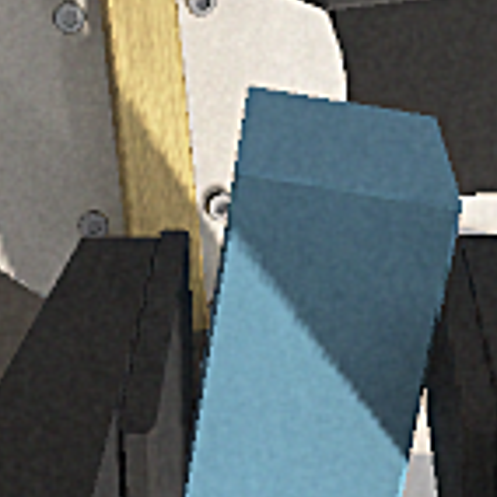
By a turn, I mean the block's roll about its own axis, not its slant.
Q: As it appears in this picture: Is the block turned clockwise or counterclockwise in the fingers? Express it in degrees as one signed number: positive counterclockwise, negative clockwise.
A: -10

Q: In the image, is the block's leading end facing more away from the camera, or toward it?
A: away

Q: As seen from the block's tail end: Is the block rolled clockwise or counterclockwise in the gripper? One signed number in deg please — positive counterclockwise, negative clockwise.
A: -10
